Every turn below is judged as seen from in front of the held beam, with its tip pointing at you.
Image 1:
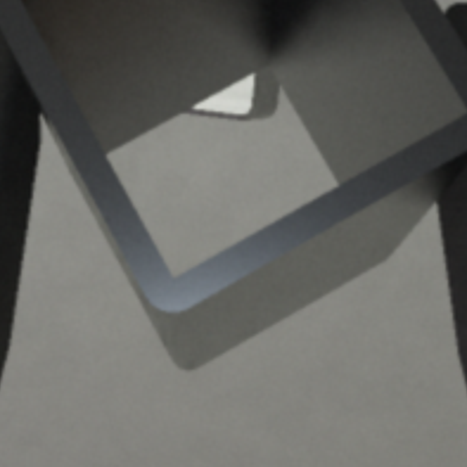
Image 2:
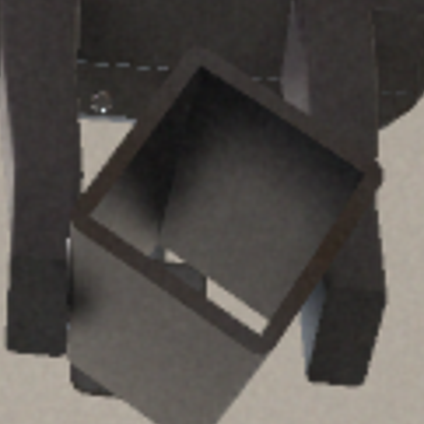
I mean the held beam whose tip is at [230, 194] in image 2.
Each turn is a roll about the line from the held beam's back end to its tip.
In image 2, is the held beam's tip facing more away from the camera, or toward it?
Toward

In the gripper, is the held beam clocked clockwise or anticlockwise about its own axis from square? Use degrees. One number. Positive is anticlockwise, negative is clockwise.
-30

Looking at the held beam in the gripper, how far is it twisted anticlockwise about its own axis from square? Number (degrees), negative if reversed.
-30
